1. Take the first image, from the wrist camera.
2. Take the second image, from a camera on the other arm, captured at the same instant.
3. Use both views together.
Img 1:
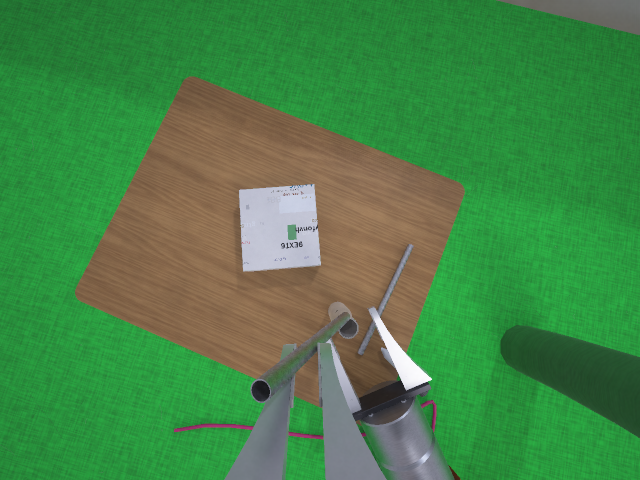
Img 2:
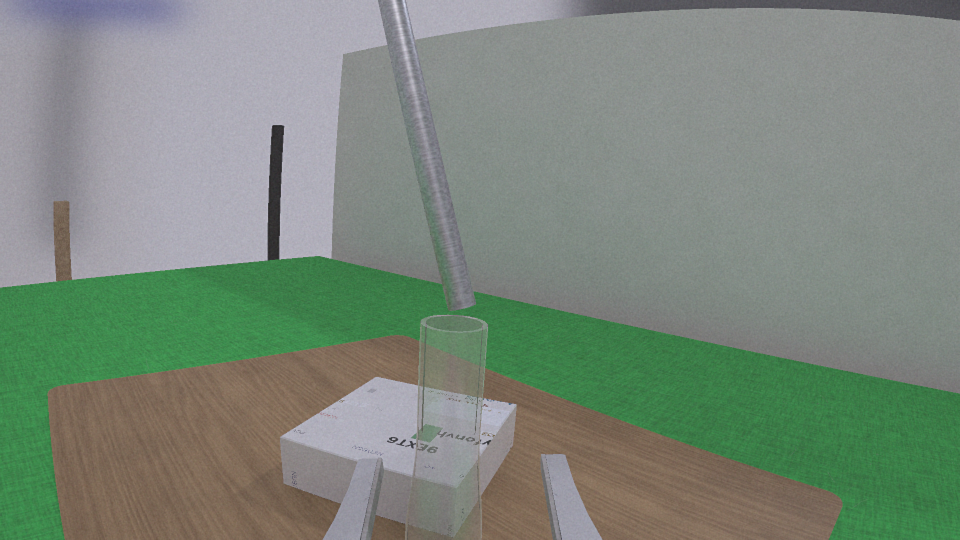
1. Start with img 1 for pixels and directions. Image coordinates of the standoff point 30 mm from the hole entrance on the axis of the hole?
(353, 335)
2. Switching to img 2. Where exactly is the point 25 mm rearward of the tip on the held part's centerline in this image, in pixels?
(440, 216)
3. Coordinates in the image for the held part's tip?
(462, 306)
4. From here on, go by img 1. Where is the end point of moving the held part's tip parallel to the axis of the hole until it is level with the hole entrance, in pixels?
(345, 316)
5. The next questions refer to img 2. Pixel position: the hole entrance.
(454, 323)
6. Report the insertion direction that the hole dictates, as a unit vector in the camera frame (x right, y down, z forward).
[-0.07, 0.98, 0.16]
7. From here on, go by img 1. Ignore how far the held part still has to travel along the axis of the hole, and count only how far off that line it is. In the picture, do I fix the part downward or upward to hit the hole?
Fix it downward in the picture.
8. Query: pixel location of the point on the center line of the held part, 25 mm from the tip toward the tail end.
(338, 322)
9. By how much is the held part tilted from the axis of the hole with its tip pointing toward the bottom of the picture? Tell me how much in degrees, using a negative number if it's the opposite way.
-2
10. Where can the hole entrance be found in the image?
(348, 328)
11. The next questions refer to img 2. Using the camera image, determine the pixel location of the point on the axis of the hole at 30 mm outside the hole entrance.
(461, 204)
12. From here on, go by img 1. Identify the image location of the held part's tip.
(345, 316)
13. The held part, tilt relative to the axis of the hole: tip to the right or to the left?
Right
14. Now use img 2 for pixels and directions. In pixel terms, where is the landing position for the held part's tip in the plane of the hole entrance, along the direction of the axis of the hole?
(461, 314)
